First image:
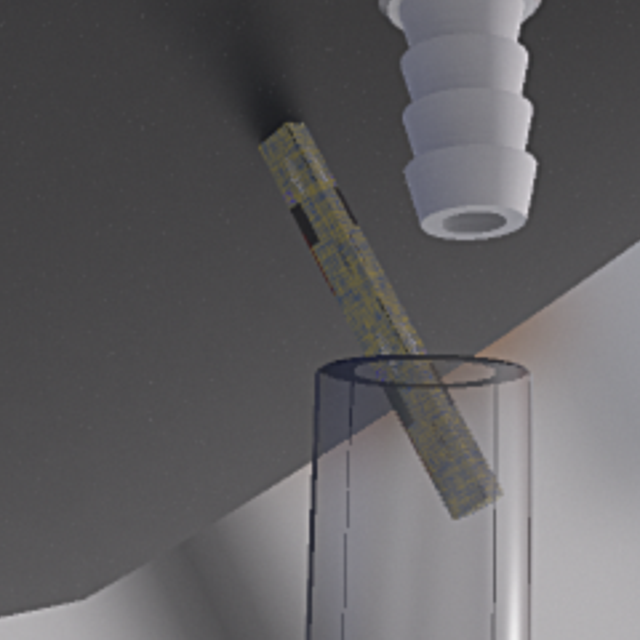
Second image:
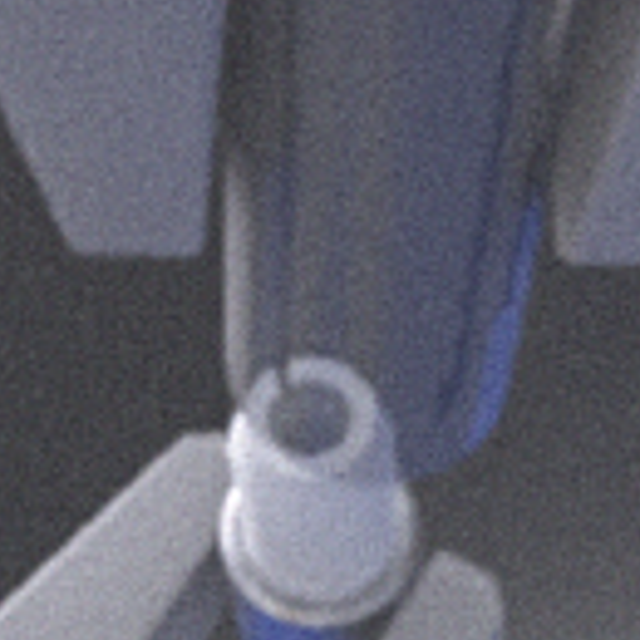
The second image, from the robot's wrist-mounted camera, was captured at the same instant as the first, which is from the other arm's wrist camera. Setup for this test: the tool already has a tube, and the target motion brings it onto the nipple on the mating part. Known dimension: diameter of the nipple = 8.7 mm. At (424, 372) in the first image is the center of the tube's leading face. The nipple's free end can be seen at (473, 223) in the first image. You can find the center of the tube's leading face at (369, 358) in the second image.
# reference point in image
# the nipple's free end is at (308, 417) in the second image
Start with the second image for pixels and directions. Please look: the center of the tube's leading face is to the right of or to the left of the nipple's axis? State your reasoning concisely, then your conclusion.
Leading end at (369, 358), nipple at (308, 417)
Gap along the axis ≈ 9.7 mm
Pushed straight on, it lands at (373, 438)
Its miss has a component of 63.1 px to the right
Scale that way ≈ 19.61 px/mm
Offset = 63.1 / 19.61 = 3.2 mm
Answer: Right
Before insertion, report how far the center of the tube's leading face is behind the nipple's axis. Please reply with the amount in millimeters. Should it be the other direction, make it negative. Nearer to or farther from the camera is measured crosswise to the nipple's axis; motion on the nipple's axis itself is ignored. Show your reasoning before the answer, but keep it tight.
The second image: leading end at (369, 358), nipple at (308, 417)
The first image: leading end at (424, 372), nipple at (473, 223)
Let g be the gap along the axis, d the offset away from the second image's camera, and s the offset to the right in the second image
s ≈ 3.2 mm
In the second image it looks 2.5 mm out along the axis: 0.4 g + 0.92 d - 0.03 s = 2.5
In the first image it looks 9.2 mm out along the axis: 0.95 g + 0.29 d + 0.15 s = 9.2
Solving: g = 9.6 mm, d = -1.3 mm
Answer: -1.3
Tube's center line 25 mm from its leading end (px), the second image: (399, 72)
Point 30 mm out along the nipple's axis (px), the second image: (276, 123)
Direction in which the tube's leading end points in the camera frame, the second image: [0.00, 0.52, 0.86]
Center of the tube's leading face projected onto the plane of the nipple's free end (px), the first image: (419, 227)
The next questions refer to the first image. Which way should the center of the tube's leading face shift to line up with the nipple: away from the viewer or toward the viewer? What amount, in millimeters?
Toward, 0.3 mm
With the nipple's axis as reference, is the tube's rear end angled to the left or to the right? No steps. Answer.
Left
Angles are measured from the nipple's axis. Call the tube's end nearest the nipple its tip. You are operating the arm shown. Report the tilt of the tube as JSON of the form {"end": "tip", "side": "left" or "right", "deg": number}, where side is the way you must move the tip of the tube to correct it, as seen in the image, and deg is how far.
{"end": "tip", "side": "left", "deg": 3}
